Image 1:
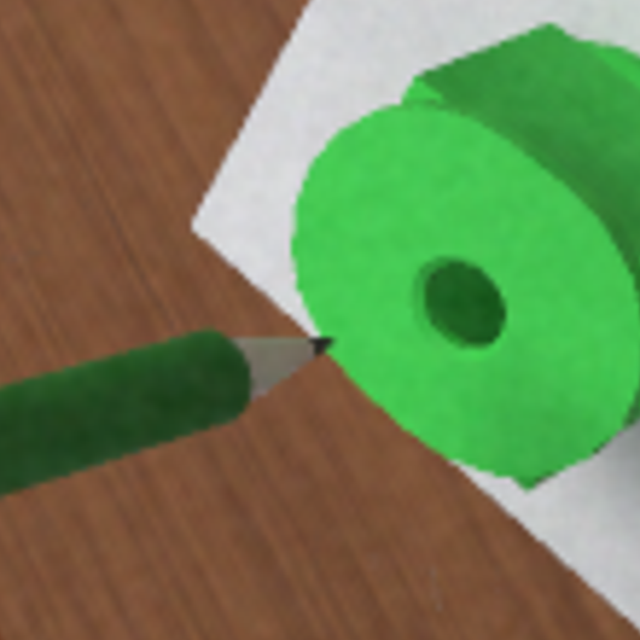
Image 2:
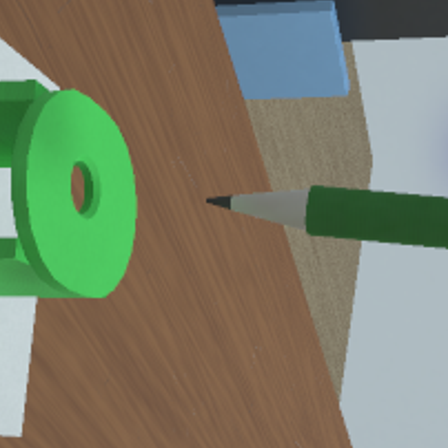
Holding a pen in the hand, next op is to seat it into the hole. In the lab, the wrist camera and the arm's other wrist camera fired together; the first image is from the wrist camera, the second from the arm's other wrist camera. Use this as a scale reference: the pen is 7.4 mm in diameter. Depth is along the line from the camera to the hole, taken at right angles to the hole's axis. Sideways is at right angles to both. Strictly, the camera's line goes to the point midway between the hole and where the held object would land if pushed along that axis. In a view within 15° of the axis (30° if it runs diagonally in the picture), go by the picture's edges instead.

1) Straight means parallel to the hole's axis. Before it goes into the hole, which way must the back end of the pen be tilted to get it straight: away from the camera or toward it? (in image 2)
The back end must be tilted 3° toward the camera.
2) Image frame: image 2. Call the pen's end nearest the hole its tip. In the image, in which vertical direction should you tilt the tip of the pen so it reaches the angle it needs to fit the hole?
Down
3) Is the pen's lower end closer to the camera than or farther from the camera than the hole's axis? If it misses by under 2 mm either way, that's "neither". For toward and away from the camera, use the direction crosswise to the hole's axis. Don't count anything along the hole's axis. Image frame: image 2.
neither
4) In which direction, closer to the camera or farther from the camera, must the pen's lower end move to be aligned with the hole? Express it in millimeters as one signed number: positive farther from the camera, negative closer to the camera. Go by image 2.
-1.3
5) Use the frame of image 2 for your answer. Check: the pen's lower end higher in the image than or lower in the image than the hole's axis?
lower
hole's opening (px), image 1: [459, 308]
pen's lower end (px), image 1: [331, 341]
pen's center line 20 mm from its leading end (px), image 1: [178, 387]
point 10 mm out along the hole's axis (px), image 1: [396, 341]
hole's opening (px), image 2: [86, 187]
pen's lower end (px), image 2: [206, 200]
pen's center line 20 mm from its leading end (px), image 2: [339, 212]
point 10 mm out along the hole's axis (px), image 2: [148, 186]
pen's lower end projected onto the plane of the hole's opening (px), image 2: [90, 202]
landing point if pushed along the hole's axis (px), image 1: [451, 279]
